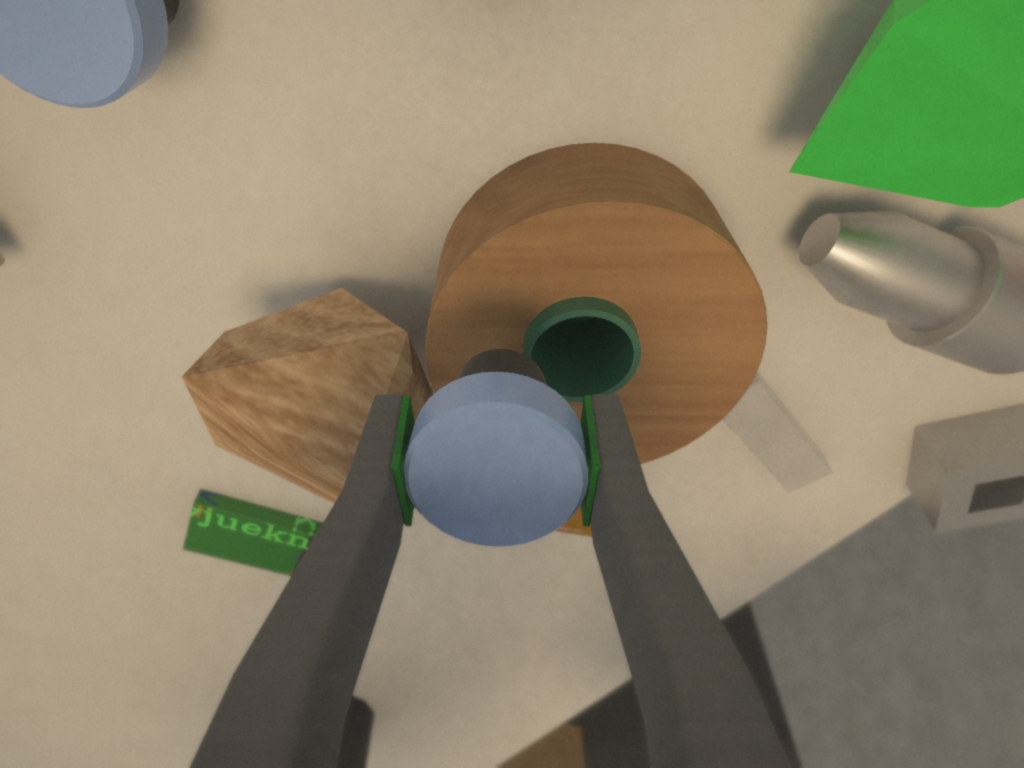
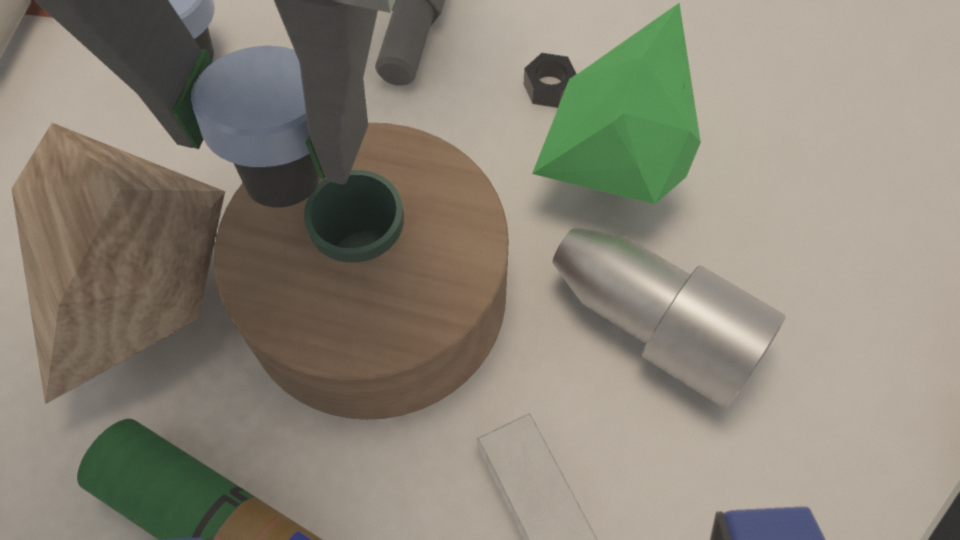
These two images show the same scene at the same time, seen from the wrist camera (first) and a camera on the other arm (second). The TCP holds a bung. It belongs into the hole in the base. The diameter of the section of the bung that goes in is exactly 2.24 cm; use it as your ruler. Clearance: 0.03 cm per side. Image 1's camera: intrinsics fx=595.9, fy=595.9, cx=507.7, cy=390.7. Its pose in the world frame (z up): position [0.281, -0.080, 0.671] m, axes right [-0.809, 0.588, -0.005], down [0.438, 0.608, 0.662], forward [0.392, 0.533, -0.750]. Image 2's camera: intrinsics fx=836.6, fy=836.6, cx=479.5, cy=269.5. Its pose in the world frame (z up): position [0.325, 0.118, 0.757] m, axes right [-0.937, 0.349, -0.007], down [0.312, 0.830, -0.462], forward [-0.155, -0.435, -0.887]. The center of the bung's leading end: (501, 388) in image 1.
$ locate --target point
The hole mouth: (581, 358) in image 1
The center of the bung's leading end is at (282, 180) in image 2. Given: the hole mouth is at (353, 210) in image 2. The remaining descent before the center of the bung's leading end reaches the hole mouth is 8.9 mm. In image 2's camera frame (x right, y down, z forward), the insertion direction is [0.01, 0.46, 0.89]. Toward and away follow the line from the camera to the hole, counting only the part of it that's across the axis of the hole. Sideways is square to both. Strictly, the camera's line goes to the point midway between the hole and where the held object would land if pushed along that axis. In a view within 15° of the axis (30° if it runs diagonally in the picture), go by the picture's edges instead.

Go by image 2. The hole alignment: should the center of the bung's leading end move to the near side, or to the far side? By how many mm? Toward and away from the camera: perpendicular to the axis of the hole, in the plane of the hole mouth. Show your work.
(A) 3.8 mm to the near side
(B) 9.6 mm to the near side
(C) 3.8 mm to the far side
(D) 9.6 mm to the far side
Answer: Image 2: leading end at (282, 180), hole at (353, 210)
Image 1: leading end at (501, 388), hole at (581, 358)
Let g be the gap along the axis, d the offset away from image 2's camera, and s the offset to the right in image 2
s ≈ -15.1 mm
In image 2 it looks 12.1 mm out along the axis: 0.54 g + 0.84 d + 0.05 s = 12.1
In image 1 it looks 3.8 mm out along the axis: 0.63 g - 0.71 d - 0.33 s = 3.8
Solving: g = 8.9 mm, d = 9.6 mm
So: B
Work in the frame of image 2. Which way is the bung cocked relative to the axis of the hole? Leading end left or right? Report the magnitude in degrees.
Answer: left, 5°
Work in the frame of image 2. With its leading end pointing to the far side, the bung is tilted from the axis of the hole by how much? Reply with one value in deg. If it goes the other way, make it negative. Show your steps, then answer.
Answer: If it were straight, the bung would be seen about 36° from end-on
It's seen about 45° from end-on
Its tail end leans 45 - 36 = 9° to the far side, so its leading end points to the near side
So: -9
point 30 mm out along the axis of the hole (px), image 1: (596, 459)
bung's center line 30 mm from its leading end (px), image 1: (495, 478)
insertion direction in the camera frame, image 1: [0.01, -0.66, 0.75]
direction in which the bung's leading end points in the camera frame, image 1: [0.02, -0.52, 0.86]
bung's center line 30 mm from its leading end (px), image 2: (261, 90)
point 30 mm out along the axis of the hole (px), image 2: (335, 143)
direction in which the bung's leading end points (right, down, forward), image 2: [-0.02, 0.61, 0.79]
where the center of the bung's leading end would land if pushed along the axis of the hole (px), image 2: (289, 198)
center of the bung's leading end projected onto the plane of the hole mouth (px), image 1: (502, 362)
